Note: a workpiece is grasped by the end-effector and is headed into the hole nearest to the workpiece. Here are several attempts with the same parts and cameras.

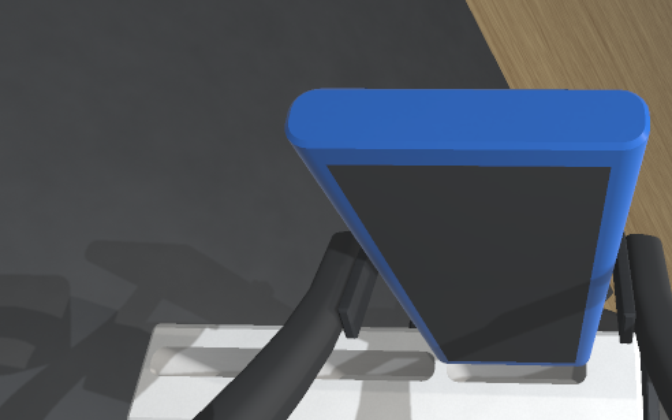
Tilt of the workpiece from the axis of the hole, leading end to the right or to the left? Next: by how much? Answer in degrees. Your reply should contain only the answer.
0°

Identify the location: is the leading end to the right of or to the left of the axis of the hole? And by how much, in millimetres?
0 mm

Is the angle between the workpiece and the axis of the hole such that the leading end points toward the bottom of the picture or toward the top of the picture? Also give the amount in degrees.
0°

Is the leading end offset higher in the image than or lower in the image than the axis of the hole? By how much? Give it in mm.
0 mm

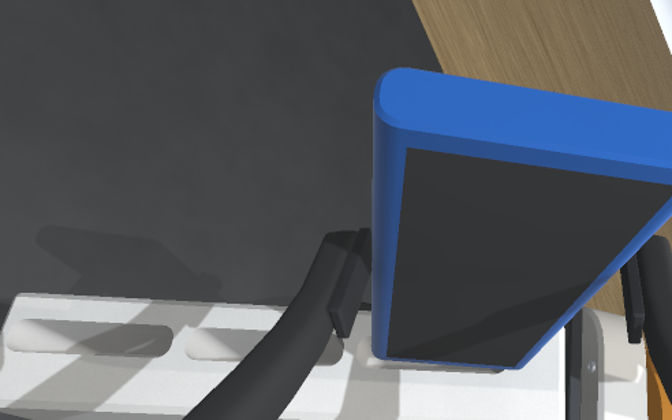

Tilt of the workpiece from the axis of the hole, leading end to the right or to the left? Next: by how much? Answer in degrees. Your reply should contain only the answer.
left, 7°

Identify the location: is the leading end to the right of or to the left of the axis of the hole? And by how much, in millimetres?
right, 6 mm

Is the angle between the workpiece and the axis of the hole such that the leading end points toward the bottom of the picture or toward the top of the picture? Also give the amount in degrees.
0°

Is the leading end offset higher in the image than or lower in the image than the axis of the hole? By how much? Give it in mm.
lower, 1 mm
